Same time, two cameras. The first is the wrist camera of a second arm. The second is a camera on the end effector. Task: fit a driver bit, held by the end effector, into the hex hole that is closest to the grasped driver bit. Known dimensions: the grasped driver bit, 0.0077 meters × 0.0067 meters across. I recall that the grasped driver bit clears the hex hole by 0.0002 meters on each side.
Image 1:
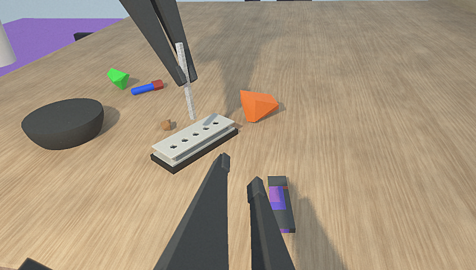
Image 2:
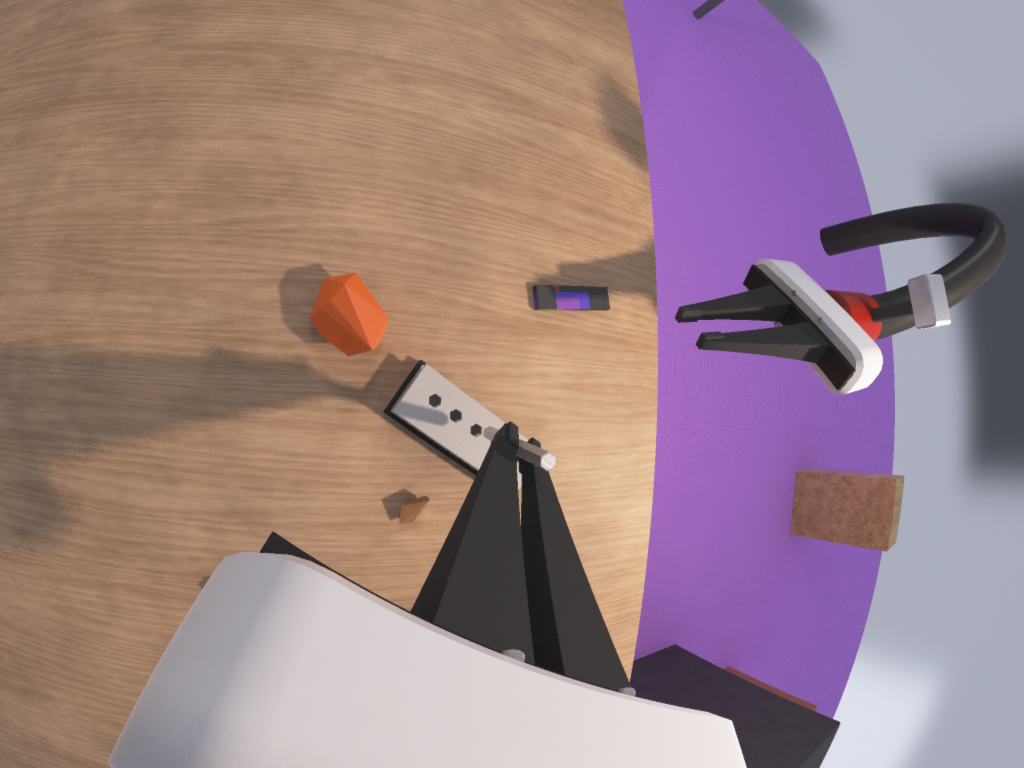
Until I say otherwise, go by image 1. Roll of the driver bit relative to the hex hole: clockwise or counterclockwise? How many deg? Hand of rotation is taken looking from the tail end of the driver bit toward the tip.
0°
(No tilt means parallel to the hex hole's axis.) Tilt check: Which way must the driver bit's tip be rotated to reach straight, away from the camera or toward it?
The tip must be rotated 6° away from the camera.
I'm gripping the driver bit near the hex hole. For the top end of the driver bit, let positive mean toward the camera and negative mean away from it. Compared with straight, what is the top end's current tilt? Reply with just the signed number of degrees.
-6
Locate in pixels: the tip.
[193, 118]
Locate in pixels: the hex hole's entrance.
[195, 133]
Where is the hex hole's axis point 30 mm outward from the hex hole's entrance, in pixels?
[192, 109]
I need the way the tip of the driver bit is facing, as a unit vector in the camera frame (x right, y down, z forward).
[0.11, 0.88, 0.45]
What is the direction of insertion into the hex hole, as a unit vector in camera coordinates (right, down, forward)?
[0.03, 0.84, 0.54]
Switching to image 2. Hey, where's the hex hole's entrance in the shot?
[476, 430]
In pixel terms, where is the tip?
[489, 432]
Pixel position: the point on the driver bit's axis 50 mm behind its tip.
[521, 449]
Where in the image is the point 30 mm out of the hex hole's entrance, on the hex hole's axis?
[495, 433]
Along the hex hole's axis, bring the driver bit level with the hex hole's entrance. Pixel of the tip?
[477, 430]
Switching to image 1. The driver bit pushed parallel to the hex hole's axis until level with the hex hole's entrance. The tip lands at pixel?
[195, 134]
